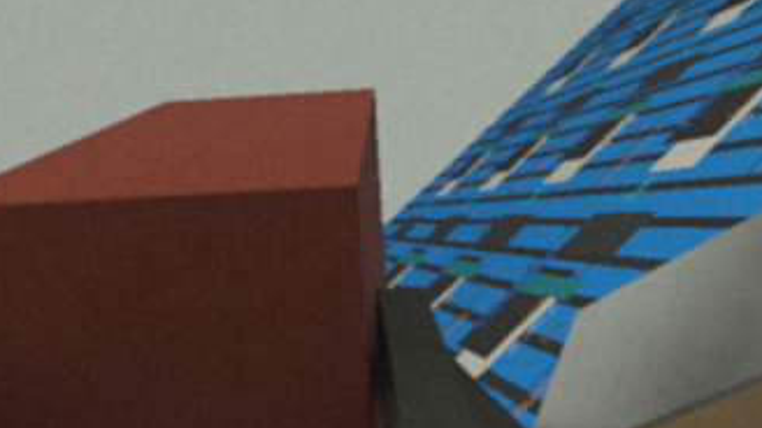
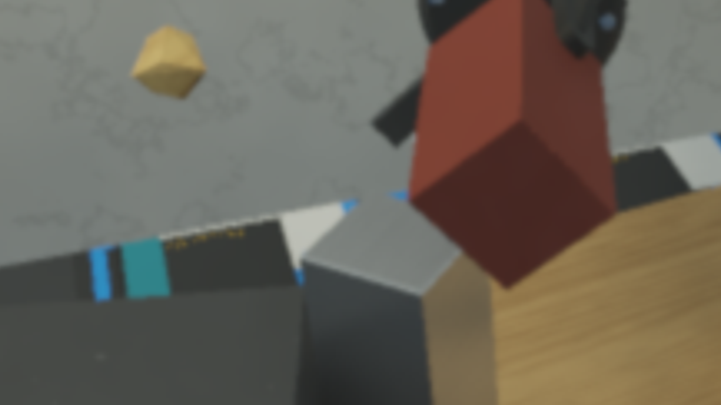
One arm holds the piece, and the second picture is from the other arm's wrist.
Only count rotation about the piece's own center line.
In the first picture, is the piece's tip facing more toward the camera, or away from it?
Away
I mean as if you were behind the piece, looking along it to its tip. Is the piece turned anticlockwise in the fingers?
Yes
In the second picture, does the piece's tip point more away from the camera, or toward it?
Toward
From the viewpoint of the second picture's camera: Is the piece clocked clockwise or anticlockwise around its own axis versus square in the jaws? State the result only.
Clockwise
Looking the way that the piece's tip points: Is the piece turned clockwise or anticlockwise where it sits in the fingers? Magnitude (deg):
Anticlockwise, 3 degrees
